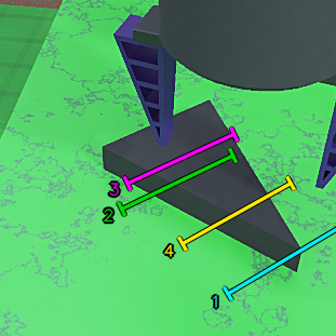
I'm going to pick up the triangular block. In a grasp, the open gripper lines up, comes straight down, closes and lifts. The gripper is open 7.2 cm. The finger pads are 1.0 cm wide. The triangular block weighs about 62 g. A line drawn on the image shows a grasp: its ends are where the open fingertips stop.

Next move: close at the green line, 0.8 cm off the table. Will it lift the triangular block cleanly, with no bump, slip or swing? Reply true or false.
false
